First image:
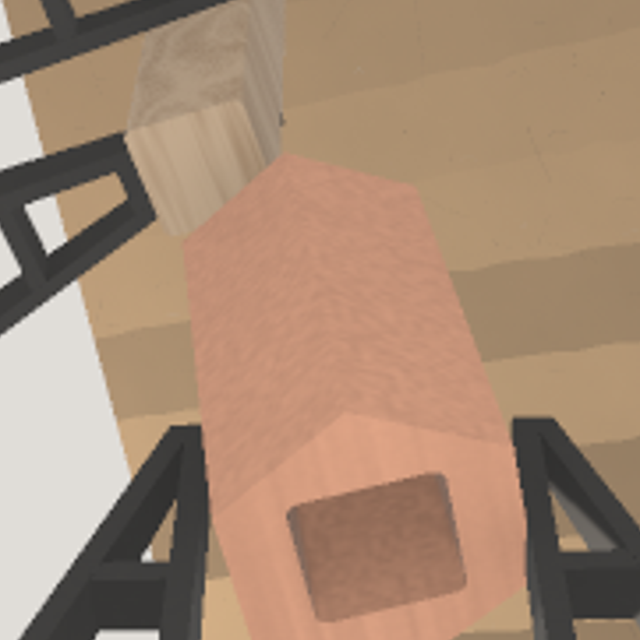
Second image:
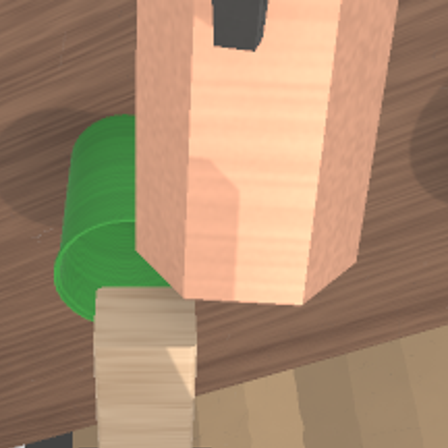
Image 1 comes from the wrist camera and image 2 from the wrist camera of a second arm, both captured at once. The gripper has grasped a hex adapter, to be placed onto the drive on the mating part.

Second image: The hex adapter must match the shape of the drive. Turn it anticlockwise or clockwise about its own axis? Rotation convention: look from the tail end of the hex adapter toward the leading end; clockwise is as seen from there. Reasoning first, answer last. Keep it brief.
Across its leading end, its midline runs from (142, 253) to (348, 264)
Matched to the drive, that would run from (142, 257) to (347, 259)
So it's rolled about 6° clockwise
=> anticlockwise
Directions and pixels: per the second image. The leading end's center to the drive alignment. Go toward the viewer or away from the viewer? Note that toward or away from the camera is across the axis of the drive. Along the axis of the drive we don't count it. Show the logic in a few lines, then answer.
The second image: leading end at (244, 258), drive at (145, 316)
The first image: leading end at (313, 271), drive at (202, 170)
Let g be the gap along the axis, d the offset away from the second image's camera, and s the offset to the right in the second image
s ≈ 12.3 mm
In the second image it looks 7.3 mm out along the axis: 0.82 g + 0.58 d - 0.04 s = 7.3
In the first image it looks 12.6 mm across the axis (right is positive): 0.92 d + 0.38 s = 12.6
Solving: g = 3.4 mm, d = 8.6 mm
=> toward
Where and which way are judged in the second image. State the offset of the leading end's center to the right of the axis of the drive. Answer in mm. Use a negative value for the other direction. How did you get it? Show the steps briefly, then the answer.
Leading end at (244, 258), drive at (145, 316)
Gap along the axis ≈ 3.5 mm
Pushed straight on, it lands at (242, 281)
Its miss has a component of 95.9 px to the right
Scale that way ≈ 7.77 px/mm
Offset = 95.9 / 7.77 = 12.3 mm
=> 12.3
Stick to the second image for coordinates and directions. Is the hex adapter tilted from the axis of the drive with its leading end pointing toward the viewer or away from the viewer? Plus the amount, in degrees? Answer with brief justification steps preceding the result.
Leading end at (244, 258)
20 mm back along its center line: (257, 97)
If it were straight, that would be at (258, 104)
The difference has a component of 8.8 px away from the viewer
At about 3.76 px/mm, that's 8.8 / 3.76 = 2.3 mm
Its tail end leans asin(2.3 / 20) = 7° that way, so its leading end points toward the viewer
=> 7 degrees toward
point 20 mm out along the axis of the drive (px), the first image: (191, 270)
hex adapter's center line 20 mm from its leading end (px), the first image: (337, 373)
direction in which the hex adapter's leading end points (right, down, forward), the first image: [-0.15, -0.58, 0.80]
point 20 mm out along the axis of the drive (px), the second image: (145, 166)
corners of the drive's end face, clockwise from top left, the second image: (96, 287), (193, 287), (197, 347), (92, 347)
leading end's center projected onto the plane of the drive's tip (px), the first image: (313, 254)
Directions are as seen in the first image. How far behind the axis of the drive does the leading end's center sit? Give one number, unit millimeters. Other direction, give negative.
9.1
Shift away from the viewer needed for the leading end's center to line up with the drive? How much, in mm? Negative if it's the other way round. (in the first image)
-9.1
